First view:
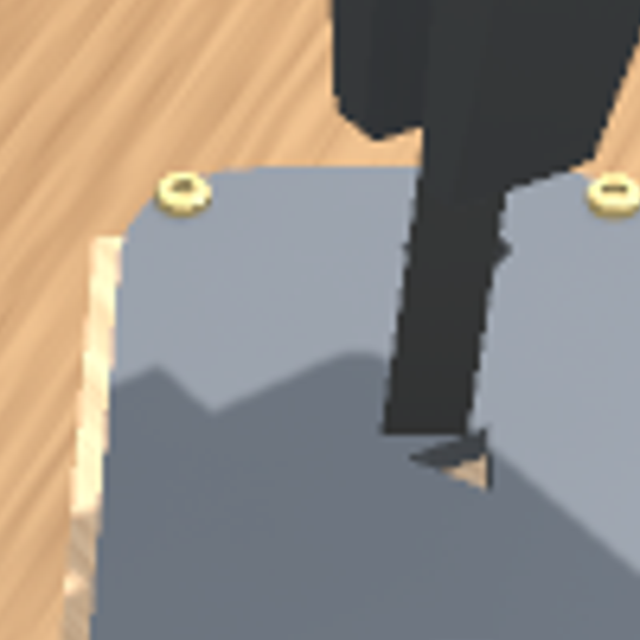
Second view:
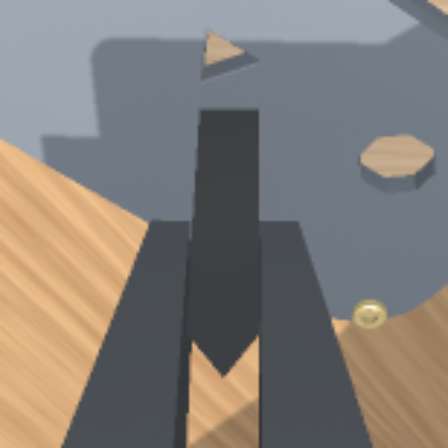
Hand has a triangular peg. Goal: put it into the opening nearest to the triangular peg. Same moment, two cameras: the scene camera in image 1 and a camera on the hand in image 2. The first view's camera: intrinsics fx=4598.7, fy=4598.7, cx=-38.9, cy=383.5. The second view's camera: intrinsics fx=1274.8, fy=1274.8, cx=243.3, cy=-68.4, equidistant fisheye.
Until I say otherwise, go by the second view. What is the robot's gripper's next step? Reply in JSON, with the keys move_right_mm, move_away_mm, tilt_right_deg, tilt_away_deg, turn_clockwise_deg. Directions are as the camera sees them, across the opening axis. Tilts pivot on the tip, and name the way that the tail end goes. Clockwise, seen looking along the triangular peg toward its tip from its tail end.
{"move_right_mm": -1.6, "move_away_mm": -4.9, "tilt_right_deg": -2, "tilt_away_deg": 6, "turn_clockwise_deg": 36}
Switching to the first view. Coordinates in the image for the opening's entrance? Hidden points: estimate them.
(460, 455)
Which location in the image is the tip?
(421, 419)
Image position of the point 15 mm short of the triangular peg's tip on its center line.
(442, 278)
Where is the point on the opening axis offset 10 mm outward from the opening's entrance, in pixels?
(462, 365)
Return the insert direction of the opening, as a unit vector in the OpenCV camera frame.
[0.05, 0.78, 0.63]
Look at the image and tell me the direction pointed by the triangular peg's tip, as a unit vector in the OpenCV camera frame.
[-0.05, 0.78, 0.62]
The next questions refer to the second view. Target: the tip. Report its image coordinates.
(228, 123)
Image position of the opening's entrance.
(223, 58)
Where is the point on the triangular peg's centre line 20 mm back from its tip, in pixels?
(226, 219)
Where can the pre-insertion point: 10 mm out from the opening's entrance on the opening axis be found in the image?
(217, 105)
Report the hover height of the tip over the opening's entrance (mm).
7.1 mm
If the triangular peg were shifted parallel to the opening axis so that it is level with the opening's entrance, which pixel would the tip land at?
(232, 89)
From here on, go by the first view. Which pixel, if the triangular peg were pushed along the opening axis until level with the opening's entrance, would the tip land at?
(420, 484)
